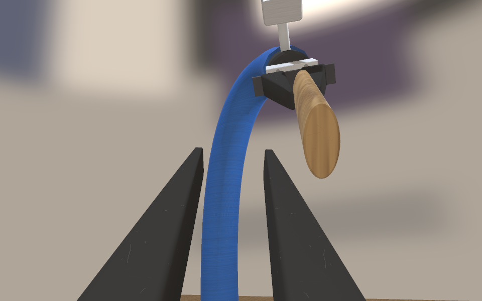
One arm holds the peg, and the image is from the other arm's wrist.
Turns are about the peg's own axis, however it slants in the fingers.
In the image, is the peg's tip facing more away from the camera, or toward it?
toward
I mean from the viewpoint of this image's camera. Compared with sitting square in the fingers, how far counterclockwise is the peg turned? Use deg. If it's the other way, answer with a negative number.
-4.7
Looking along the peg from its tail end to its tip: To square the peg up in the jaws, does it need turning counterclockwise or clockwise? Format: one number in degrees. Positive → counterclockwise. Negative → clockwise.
-4.7
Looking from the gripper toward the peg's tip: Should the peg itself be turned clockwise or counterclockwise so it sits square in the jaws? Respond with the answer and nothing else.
clockwise
